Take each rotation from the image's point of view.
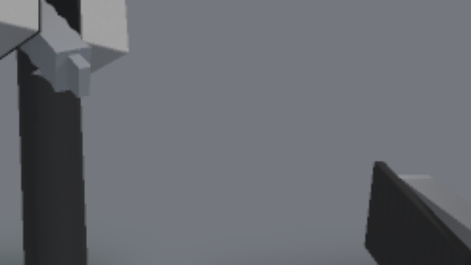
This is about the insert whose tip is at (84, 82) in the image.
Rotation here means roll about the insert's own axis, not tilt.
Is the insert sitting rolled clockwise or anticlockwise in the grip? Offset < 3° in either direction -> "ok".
Anticlockwise
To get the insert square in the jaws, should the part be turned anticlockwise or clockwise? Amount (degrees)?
Clockwise, 23°
